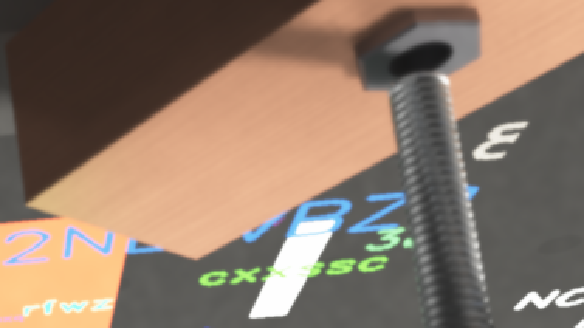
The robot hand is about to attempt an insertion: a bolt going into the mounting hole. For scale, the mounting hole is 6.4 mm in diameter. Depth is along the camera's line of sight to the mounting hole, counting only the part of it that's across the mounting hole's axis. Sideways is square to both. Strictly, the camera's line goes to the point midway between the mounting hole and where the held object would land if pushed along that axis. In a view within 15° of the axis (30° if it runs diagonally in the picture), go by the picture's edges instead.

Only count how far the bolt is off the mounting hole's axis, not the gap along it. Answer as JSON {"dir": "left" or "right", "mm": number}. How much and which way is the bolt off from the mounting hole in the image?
{"dir": "left", "mm": 1}

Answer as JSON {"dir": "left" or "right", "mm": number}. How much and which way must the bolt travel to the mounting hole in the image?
{"dir": "right", "mm": 1}

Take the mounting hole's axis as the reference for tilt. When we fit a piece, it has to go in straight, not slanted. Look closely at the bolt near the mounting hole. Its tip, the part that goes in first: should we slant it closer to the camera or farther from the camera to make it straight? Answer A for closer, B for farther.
A

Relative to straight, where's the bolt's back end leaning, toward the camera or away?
It's leaning toward the camera.

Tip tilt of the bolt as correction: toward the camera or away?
As correction, the tip should be tilted 5.4° toward the camera.

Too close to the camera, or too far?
Too far.

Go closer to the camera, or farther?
Closer.

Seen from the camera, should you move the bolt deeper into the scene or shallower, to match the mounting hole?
Shallower

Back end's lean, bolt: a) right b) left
b

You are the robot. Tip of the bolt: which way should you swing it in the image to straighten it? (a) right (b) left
b
